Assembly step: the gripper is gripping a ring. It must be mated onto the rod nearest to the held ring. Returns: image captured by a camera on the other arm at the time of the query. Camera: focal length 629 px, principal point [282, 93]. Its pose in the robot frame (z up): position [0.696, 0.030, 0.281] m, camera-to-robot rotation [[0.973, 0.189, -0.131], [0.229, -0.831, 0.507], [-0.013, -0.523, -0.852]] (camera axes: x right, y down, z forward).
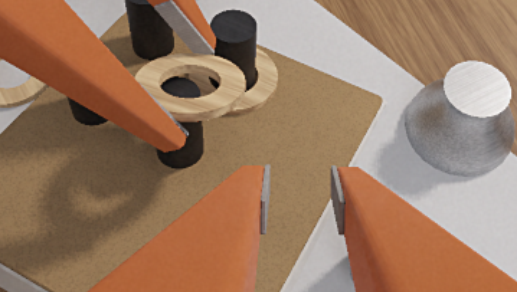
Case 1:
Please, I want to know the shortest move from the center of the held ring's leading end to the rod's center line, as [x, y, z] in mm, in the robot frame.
[-7.1, -0.2, 0.3]
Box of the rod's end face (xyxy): [148, 76, 200, 116]
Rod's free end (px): [174, 96]
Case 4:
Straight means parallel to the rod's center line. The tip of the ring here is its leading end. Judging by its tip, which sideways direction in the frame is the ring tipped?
Left
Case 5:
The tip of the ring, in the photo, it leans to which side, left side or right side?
left
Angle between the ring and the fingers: 34°
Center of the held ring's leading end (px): [190, 89]
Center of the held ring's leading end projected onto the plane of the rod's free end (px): [191, 99]
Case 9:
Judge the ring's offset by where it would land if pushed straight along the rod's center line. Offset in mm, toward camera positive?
3 mm
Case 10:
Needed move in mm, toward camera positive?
-3 mm
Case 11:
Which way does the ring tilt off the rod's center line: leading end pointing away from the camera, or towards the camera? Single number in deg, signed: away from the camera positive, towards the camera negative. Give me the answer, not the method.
-16
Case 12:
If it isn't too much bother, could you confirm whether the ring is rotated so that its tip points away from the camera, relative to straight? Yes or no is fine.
No
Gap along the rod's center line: 6 mm
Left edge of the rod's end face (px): [148, 98]
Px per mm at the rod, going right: 2.5
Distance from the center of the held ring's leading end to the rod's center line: 7 mm
